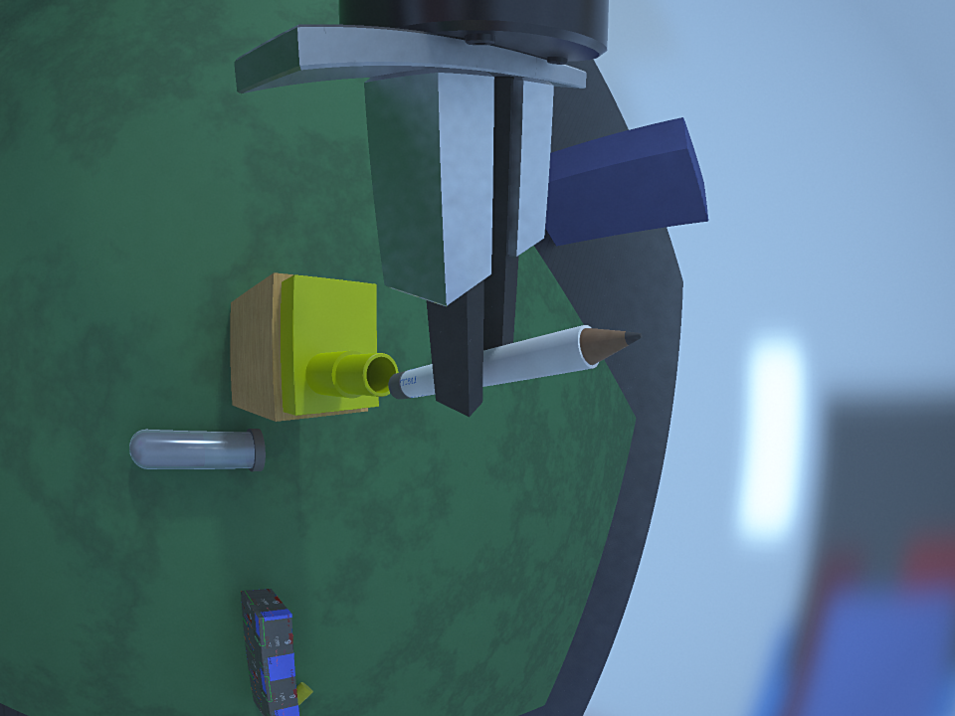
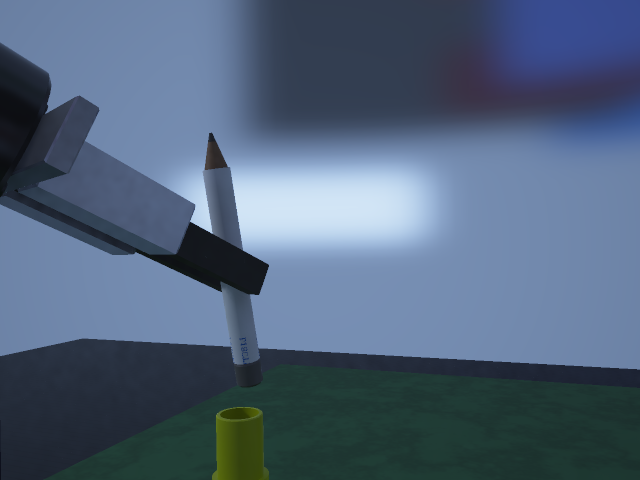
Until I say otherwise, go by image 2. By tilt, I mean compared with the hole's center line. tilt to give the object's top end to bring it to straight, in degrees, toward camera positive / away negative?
-6°
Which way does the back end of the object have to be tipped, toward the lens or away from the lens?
Away from the lens
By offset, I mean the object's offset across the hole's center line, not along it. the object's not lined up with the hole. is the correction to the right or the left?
to the left
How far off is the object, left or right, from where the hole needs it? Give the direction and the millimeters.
5 mm right
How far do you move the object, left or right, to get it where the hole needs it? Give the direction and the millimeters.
5 mm left
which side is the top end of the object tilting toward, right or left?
left
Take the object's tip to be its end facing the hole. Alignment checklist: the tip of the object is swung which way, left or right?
right
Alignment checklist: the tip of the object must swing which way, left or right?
left
